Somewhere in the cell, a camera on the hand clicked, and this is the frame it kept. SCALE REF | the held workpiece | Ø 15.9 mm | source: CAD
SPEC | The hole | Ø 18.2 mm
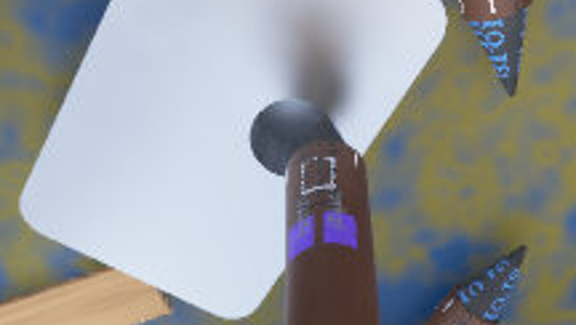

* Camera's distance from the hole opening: 19.8 cm
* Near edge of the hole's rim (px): [289, 98]
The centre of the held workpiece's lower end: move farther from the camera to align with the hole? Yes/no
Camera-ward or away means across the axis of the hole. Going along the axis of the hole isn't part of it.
Yes
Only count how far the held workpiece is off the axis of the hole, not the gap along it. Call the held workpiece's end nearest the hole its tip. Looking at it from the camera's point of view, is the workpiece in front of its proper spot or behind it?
front
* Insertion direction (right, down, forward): [-0.04, -0.61, 0.79]
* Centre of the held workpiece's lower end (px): [323, 116]
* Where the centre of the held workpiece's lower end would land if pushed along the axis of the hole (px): [323, 115]
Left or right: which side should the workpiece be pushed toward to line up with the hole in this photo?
left
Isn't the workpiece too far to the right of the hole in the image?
Yes
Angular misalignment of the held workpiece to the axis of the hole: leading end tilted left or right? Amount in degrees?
Right, 0.5°
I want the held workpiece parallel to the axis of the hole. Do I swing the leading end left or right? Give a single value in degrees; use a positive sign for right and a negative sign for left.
-0.5
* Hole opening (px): [291, 139]
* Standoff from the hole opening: 0 mm
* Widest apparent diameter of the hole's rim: 84 px
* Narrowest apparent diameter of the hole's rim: 78 px
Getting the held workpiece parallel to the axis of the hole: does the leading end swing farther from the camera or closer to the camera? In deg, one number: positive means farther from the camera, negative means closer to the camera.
9.0
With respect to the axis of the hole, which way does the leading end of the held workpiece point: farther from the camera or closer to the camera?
Closer
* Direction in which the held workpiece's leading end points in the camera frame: [-0.03, -0.72, 0.69]
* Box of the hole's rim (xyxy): [249, 99, 333, 177]
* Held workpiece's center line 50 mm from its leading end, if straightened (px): [332, 234]
